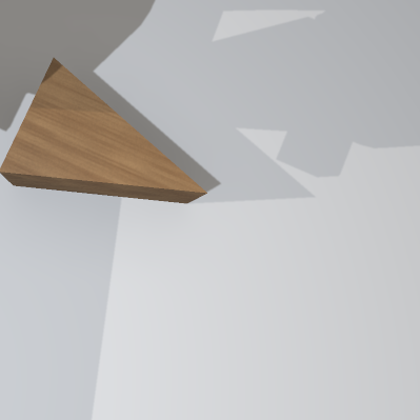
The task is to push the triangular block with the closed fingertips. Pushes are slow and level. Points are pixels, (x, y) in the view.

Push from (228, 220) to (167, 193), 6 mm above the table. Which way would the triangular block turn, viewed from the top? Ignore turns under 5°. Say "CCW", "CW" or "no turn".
no turn

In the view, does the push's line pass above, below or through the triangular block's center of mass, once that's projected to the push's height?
Through it

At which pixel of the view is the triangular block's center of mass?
(86, 150)

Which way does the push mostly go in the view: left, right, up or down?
left
